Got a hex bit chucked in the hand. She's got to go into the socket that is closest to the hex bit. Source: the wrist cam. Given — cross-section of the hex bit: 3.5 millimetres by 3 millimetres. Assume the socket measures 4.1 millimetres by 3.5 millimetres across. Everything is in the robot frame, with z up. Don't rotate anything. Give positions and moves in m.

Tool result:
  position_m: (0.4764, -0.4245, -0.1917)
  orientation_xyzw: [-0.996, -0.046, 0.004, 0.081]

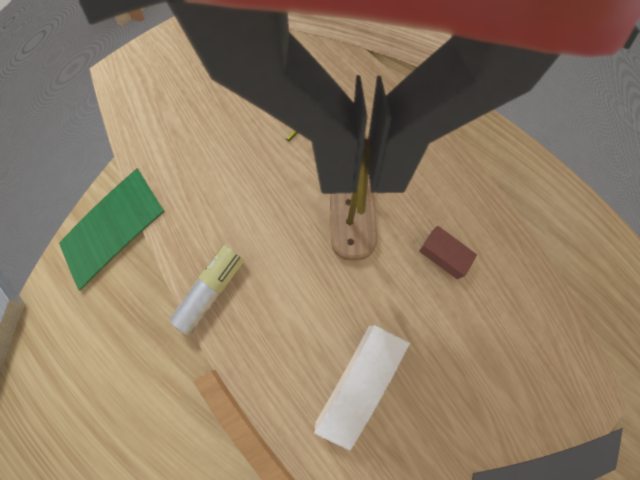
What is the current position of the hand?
(0.4764, -0.4245, -0.1917)

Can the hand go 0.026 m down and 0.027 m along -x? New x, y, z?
(0.4494, -0.4245, -0.2177)

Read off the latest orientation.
[-0.996, -0.046, 0.004, 0.081]
